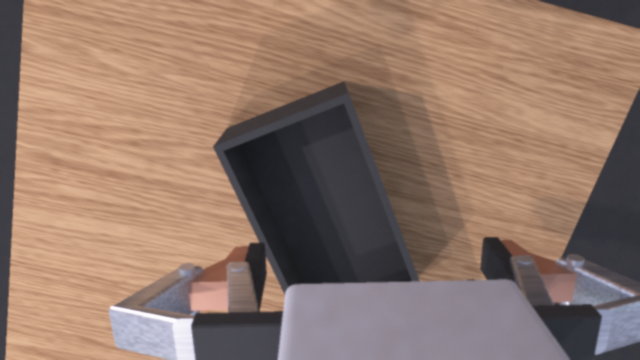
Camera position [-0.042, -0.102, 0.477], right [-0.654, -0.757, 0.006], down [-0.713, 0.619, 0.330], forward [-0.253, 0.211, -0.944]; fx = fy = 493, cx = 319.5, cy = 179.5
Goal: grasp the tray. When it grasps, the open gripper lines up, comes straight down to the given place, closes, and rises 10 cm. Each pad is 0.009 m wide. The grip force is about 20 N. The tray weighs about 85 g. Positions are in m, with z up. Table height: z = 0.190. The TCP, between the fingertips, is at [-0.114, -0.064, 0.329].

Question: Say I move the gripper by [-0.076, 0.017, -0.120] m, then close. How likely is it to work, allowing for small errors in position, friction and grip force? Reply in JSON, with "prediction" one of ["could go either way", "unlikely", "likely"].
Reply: {"prediction": "likely"}

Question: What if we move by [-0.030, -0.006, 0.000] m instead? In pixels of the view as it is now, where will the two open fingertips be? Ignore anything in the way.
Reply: [336, 306] and [543, 302]

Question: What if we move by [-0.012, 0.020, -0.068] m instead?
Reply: [266, 231] and [415, 228]

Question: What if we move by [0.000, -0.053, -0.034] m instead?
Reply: [377, 133] and [568, 129]

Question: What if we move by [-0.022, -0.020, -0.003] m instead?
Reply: [353, 262] and [563, 258]

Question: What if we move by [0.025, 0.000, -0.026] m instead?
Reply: [227, 179] and [420, 174]

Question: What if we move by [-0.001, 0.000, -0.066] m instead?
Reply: [281, 191] and [437, 187]

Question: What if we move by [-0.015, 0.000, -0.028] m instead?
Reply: [298, 250] and [480, 246]

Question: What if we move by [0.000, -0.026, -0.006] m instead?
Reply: [323, 205] and [538, 200]
